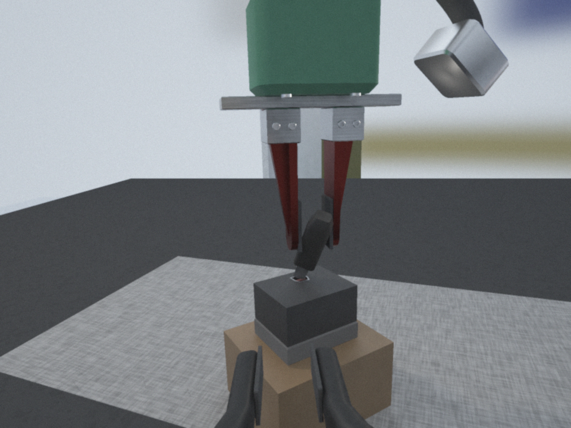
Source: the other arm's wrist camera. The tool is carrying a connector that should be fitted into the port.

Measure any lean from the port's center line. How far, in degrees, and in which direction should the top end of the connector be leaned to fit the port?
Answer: 14.3° to the left

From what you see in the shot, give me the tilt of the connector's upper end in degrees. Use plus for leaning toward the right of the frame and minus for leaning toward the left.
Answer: 14.3°

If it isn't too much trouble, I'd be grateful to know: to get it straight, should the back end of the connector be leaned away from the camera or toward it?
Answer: Away

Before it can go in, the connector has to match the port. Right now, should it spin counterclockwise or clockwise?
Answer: clockwise

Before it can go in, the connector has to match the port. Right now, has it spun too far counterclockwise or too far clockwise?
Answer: counterclockwise
